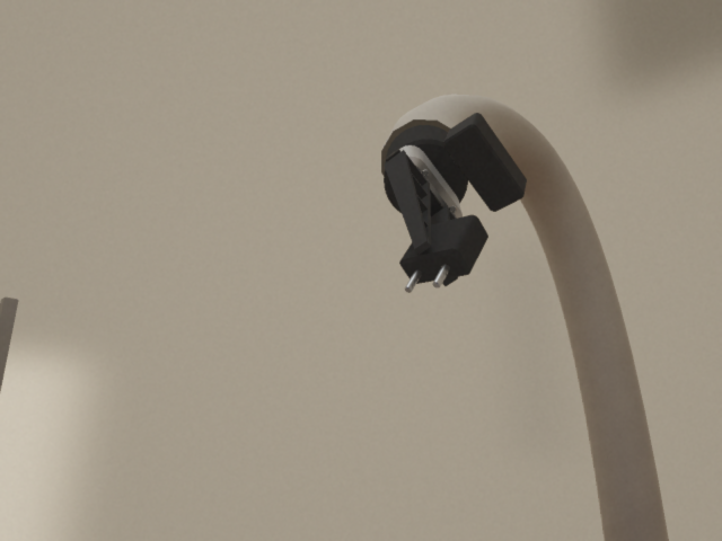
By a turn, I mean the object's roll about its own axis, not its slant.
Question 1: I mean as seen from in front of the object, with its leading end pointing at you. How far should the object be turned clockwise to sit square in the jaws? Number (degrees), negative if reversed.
-8
